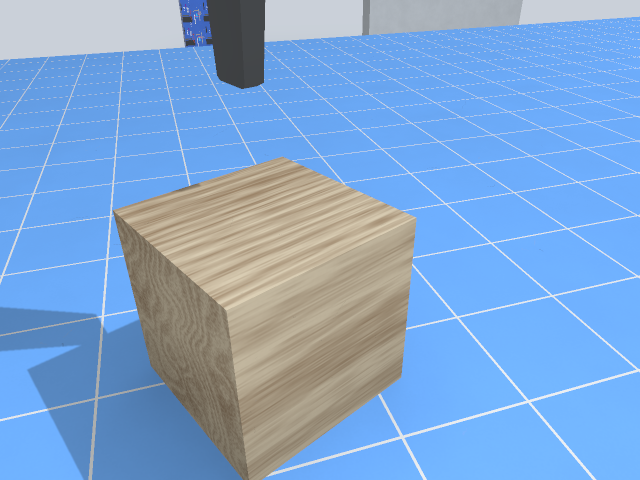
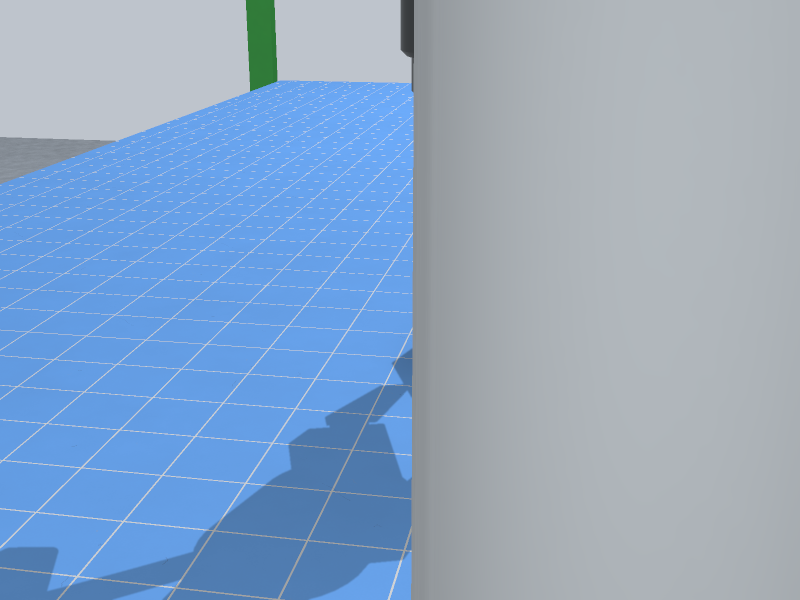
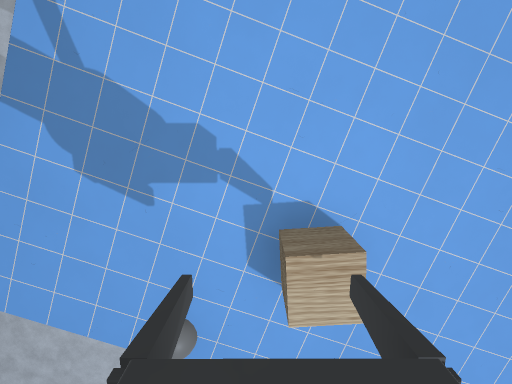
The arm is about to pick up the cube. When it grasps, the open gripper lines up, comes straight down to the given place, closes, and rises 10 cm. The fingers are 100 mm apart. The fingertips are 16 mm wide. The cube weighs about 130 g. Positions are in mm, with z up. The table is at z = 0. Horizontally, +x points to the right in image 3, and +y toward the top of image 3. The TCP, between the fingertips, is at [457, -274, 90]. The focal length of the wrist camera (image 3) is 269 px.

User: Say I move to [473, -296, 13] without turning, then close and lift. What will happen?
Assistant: A finger hits the cube on the way in.
